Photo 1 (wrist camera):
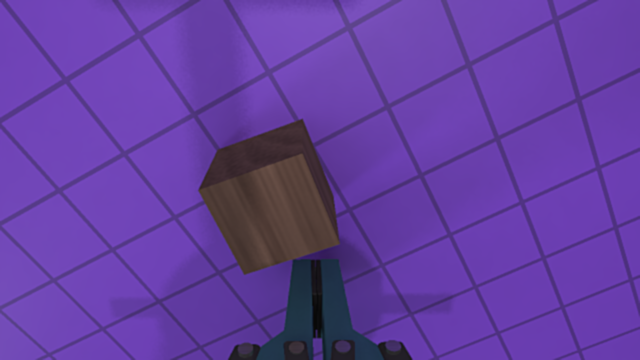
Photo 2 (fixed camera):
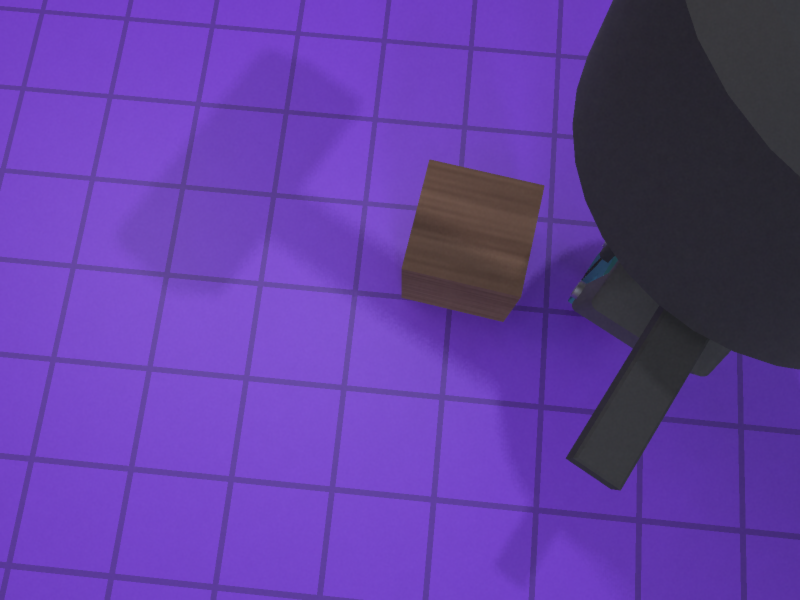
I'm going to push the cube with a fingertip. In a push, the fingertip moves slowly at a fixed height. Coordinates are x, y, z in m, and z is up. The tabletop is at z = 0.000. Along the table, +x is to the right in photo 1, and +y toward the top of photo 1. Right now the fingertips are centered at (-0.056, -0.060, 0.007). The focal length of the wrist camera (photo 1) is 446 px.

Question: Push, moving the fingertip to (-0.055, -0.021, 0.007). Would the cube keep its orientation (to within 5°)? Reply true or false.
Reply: false

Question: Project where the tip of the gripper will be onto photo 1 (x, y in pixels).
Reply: (318, 196)

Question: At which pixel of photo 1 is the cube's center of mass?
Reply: (274, 193)

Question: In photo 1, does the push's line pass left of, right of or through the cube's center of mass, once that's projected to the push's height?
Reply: Right of it
